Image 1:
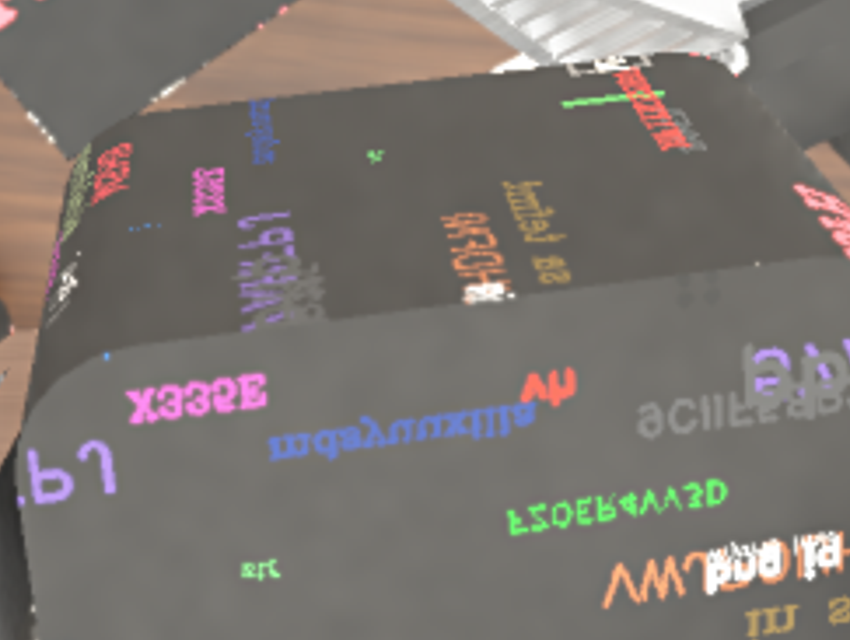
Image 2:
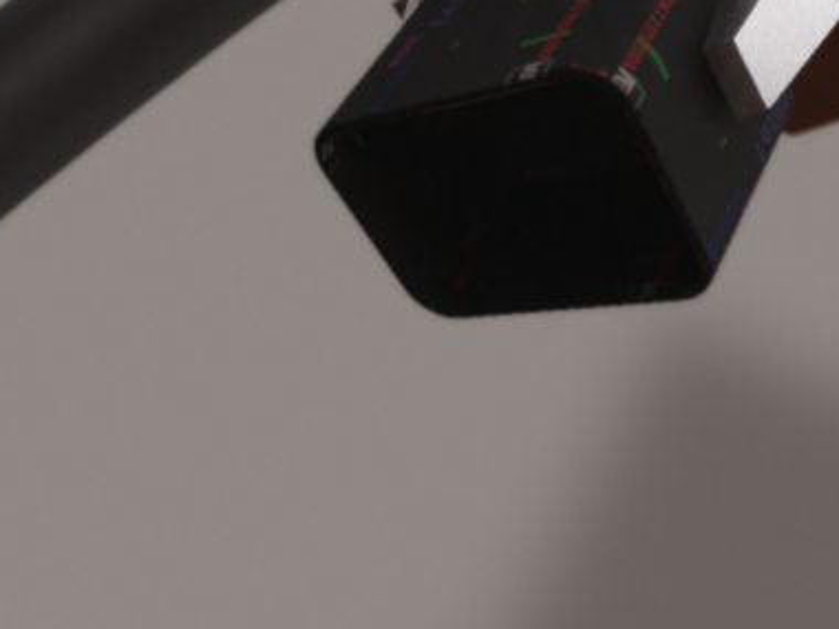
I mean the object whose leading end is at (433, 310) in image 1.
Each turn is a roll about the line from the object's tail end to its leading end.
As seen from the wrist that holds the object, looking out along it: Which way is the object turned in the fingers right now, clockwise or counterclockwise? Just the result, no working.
Counterclockwise
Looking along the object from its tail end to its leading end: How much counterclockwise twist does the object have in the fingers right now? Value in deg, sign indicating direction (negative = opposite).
4
